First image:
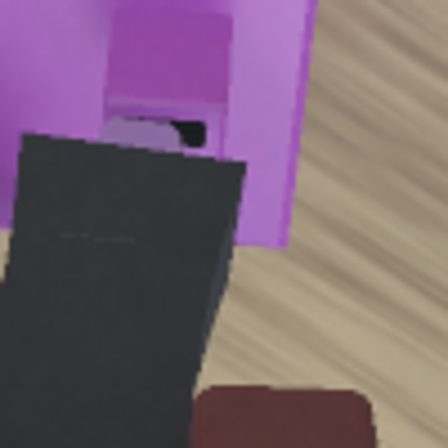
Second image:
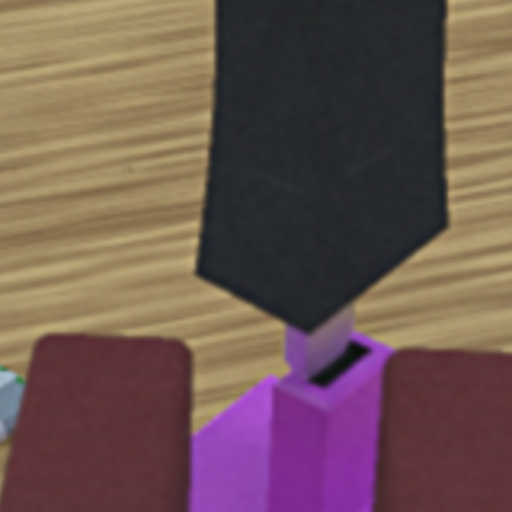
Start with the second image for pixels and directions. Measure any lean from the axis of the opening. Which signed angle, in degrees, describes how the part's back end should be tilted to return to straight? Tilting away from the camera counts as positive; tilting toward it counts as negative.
+3°

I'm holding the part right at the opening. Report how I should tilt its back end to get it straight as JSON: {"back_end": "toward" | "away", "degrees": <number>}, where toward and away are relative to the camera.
{"back_end": "away", "degrees": 3}

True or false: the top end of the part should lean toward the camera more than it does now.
False

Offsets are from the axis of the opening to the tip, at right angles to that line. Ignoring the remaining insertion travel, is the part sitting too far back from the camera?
No.

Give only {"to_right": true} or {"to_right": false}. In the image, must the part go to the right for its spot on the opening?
{"to_right": true}

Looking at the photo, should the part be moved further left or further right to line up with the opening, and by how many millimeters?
Further right, 1.3 mm

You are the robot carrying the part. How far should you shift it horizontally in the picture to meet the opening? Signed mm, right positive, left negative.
+1.3 mm
